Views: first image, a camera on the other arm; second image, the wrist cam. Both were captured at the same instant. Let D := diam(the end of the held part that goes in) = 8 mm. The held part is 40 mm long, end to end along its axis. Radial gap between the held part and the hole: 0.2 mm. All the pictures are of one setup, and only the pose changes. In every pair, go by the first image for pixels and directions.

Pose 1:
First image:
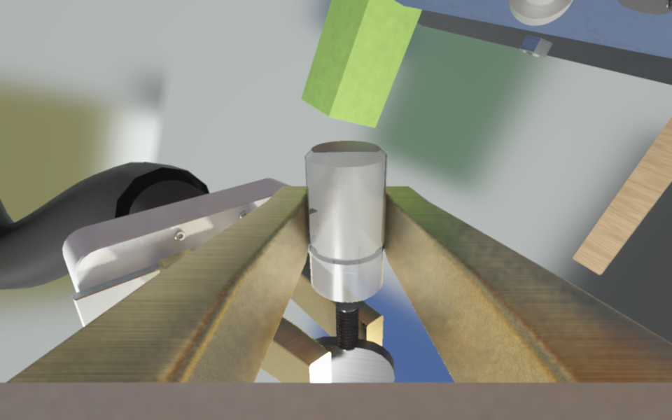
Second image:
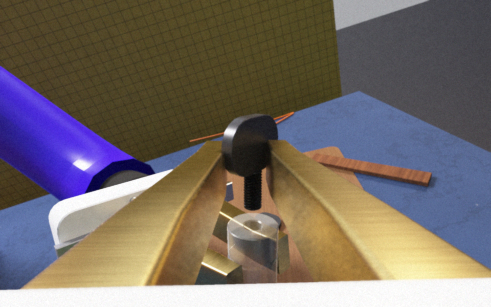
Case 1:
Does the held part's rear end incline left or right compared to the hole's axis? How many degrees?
0 degrees
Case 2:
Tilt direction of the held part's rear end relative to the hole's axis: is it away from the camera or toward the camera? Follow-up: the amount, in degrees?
0 degrees
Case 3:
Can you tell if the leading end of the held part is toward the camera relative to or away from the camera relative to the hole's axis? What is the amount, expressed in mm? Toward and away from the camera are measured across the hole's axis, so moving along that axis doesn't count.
0 mm
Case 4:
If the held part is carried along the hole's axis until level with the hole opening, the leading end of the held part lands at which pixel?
(346, 280)

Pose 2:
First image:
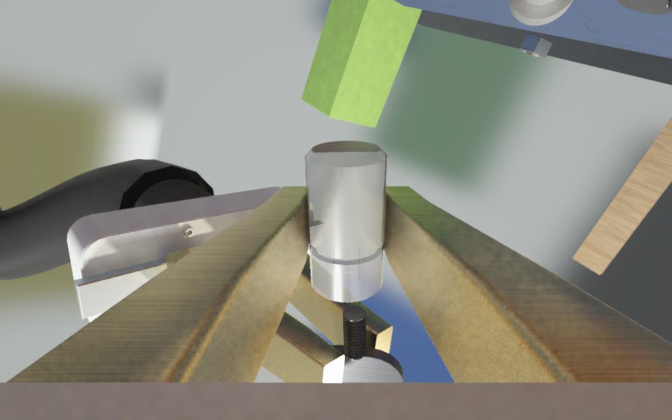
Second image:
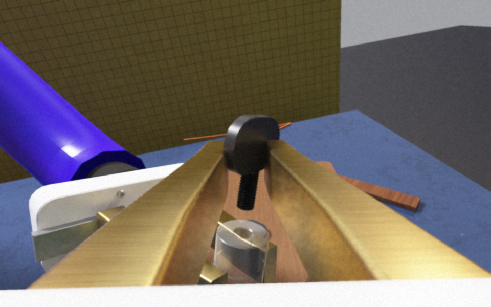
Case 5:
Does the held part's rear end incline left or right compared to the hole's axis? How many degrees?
right, 1 degree
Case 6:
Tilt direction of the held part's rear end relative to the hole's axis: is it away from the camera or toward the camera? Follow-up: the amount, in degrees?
away, 1 degree
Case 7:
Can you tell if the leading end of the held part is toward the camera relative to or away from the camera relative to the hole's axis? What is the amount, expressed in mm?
toward, 3 mm
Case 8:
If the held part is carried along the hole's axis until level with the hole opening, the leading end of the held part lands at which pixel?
(354, 285)
